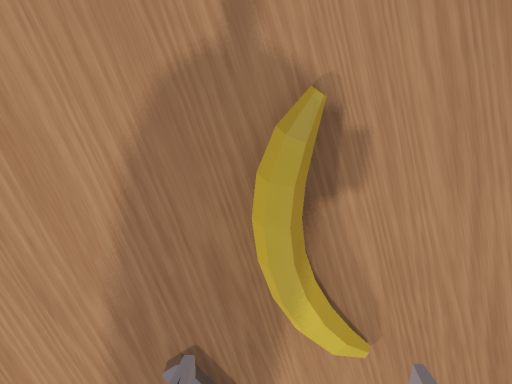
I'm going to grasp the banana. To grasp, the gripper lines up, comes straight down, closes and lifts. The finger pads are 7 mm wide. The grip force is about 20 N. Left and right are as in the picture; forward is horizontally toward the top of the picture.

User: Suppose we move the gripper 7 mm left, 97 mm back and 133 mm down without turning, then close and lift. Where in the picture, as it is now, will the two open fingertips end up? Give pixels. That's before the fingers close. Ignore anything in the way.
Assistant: (227, 326) and (318, 329)

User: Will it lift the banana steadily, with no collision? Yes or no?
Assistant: No
